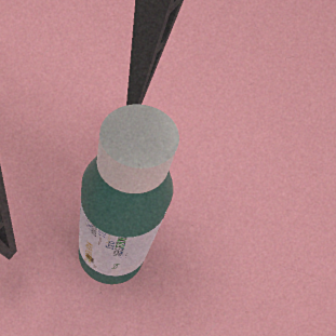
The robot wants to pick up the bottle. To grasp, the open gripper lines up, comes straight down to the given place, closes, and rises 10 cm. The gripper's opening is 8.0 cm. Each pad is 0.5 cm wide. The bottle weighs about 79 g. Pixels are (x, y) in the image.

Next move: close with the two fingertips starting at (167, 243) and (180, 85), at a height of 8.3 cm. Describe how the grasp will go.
A finger catches its edge, and pushes it aside.
